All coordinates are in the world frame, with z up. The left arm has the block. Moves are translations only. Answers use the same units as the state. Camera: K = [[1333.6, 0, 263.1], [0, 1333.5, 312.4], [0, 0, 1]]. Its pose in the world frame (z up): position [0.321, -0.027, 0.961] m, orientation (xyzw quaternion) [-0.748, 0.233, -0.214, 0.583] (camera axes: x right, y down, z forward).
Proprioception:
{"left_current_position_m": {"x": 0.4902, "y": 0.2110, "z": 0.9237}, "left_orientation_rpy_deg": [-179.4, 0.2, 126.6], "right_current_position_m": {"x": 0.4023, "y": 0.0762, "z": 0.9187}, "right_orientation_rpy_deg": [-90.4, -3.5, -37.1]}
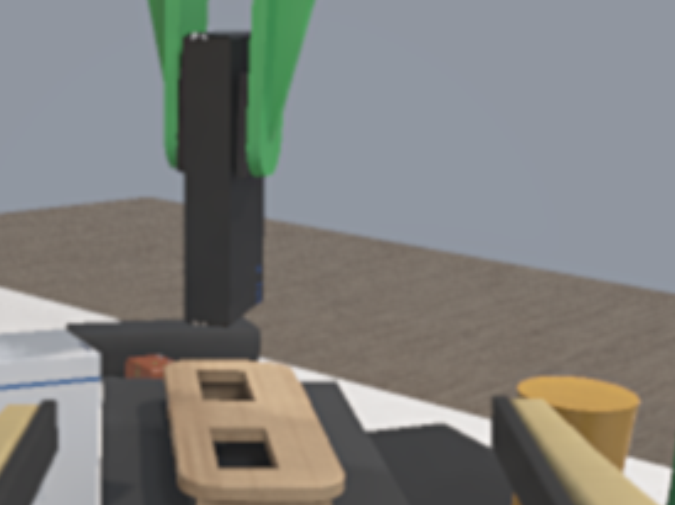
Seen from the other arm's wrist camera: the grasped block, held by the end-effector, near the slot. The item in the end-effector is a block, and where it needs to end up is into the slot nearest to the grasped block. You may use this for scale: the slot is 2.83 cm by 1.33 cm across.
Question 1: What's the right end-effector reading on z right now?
0.9187

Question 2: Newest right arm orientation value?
[-90.4, -3.5, -37.1]

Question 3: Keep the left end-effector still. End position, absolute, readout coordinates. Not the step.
{"x": 0.4902, "y": 0.2110, "z": 0.9237}
